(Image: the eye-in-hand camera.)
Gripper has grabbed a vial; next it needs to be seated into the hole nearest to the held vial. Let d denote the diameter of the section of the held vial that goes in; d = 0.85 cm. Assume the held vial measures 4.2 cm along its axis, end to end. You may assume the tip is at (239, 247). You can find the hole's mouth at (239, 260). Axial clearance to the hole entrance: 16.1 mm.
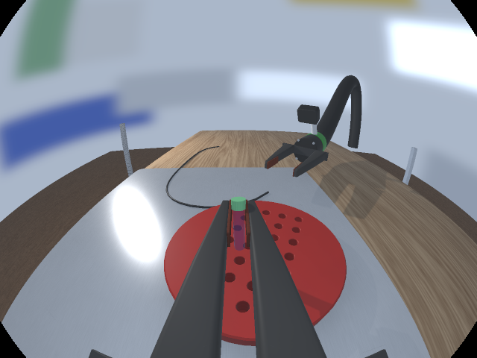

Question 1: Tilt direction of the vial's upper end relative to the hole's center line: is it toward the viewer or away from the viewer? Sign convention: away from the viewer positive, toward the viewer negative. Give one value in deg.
11
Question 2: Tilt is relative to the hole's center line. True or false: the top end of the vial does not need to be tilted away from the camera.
True
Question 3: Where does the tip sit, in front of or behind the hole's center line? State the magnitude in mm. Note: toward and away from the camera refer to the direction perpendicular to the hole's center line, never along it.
behind, 0.2 mm
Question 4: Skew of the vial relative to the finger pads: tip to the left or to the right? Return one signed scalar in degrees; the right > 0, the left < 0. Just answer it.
1
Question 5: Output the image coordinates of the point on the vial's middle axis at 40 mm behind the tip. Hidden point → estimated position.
(238, 201)
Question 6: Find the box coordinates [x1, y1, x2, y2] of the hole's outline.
[234, 256, 245, 264]
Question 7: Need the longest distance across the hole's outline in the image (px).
11 px
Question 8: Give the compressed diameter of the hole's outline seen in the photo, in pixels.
8 px
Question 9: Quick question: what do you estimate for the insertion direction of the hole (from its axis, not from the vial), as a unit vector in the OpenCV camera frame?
[0.00, 0.91, 0.41]
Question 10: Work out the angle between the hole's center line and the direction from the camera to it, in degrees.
39°
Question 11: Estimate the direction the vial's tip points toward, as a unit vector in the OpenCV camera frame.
[0.02, 0.97, 0.23]
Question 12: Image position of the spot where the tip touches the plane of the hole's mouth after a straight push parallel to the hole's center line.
(239, 260)
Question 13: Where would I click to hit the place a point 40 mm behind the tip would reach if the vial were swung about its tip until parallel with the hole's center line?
(239, 206)
